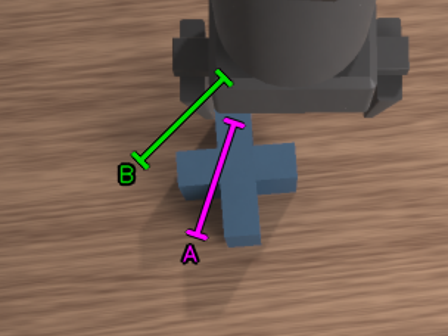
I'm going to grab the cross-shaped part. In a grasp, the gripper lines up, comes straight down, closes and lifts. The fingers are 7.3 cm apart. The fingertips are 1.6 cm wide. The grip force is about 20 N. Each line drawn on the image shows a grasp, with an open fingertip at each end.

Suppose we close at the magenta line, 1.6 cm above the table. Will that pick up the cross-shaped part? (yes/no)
no
